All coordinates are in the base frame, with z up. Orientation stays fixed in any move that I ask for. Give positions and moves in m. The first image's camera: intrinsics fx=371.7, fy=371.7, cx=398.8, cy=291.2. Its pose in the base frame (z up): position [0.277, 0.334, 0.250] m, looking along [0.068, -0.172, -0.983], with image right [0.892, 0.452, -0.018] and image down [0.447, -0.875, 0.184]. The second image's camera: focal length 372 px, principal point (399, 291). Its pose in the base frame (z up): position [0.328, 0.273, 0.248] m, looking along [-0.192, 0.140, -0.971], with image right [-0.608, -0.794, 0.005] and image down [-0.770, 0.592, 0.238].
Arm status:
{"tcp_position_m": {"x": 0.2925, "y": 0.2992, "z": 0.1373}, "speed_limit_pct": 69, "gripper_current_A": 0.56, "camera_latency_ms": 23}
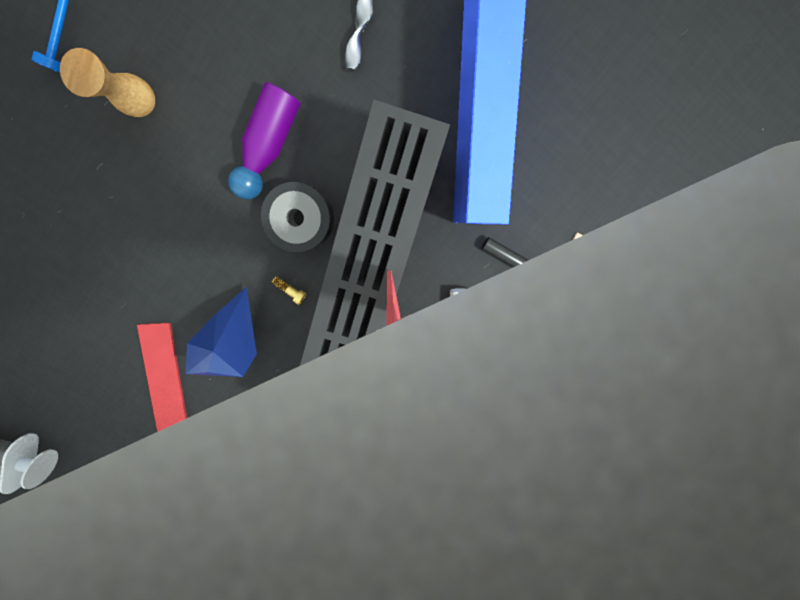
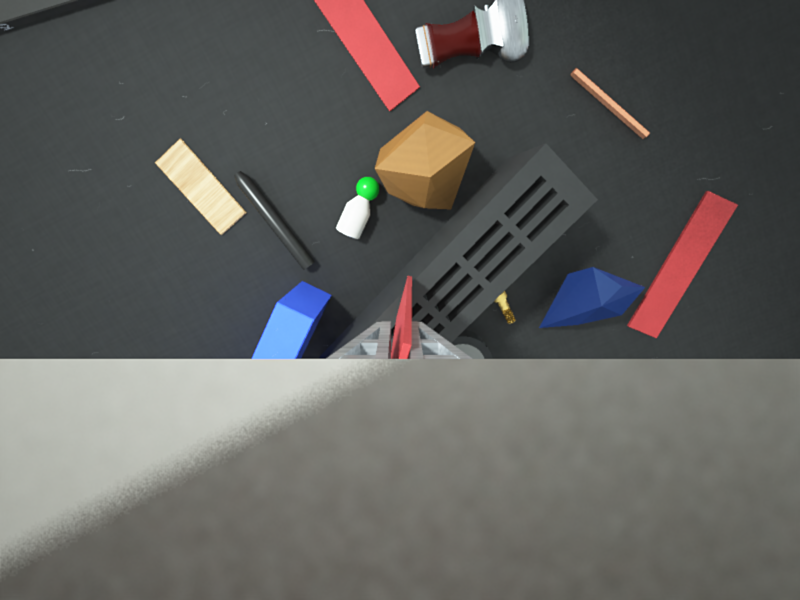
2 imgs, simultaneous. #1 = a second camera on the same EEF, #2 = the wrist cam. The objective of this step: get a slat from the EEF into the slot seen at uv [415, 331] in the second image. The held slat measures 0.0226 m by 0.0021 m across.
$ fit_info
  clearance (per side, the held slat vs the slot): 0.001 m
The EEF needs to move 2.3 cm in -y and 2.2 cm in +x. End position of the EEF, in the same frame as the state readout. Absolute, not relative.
{"x": 0.3145, "y": 0.2762, "z": 0.1373}
